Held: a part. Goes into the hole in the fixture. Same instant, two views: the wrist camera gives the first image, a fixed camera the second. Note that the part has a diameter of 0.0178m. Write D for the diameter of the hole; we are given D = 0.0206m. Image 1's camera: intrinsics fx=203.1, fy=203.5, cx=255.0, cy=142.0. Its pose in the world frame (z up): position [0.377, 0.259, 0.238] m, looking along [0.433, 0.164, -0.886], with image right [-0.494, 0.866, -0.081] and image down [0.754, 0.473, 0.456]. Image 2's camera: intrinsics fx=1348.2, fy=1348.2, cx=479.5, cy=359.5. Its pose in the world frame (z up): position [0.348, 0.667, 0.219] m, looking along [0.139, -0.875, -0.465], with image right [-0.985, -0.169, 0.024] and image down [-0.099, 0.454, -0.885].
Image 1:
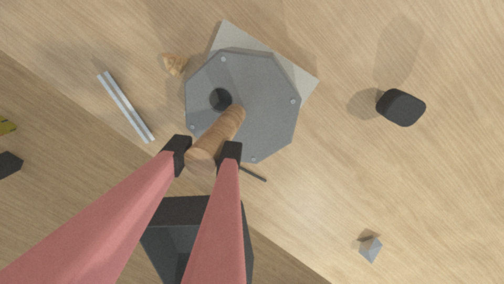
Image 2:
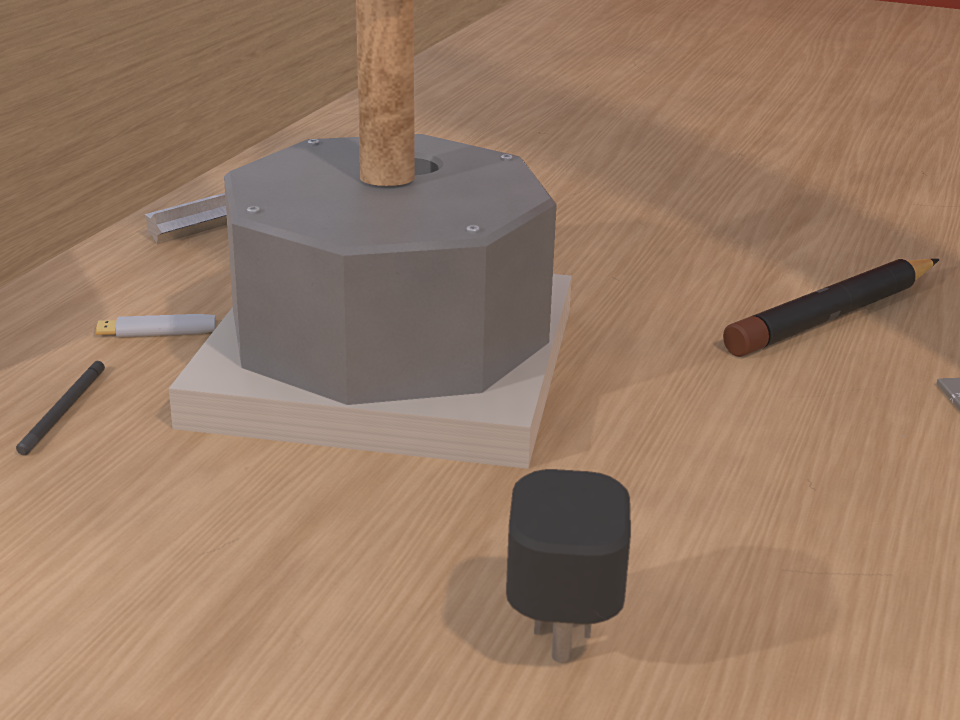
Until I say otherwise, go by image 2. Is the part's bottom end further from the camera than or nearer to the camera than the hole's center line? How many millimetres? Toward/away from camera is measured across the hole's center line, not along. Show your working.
Image 2: tip at (387, 178), hole at (408, 163)
Image 1: tip at (235, 113), hole at (220, 100)
Let g be the gap along the axis, d the offset away from image 2's camera, and s the offset to the right in image 2
s ≈ -6.9 mm
In image 2 it looks -4.7 mm out along the axis: 0.94 g + 0.33 d = -4.7
In image 1 it looks 17.8 mm across the axis (right is positive): -0.9 d - 0.44 s = 17.8
Solving: g = 0.8 mm, d = -16.4 mm
Answer: nearer, 16.4 mm
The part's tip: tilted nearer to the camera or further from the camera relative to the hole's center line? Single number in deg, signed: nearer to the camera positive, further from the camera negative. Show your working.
If it were straight, the part would be seen about 70° from end-on
It's seen about 74° from end-on
Its rear end leans 74 - 70 = 4° further from the camera, so its tip points nearer to the camera
Answer: 4
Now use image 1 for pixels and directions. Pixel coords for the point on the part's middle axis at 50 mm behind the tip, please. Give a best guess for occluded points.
(218, 136)
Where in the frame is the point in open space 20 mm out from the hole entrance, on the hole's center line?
(214, 107)
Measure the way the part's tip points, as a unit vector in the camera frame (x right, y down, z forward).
[0.15, -0.44, 0.89]
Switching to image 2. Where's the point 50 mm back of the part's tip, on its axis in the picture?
(385, 21)
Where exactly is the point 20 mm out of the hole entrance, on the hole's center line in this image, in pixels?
(408, 105)
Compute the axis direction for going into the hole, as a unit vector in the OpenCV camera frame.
[-0.02, 0.89, 0.46]
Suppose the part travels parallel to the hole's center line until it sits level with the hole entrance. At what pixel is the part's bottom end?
(387, 180)
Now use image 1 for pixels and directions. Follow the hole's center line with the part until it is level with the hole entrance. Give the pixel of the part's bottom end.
(236, 113)
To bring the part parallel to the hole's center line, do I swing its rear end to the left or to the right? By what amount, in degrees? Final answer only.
right, 4 degrees
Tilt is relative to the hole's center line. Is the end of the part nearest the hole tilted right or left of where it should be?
right
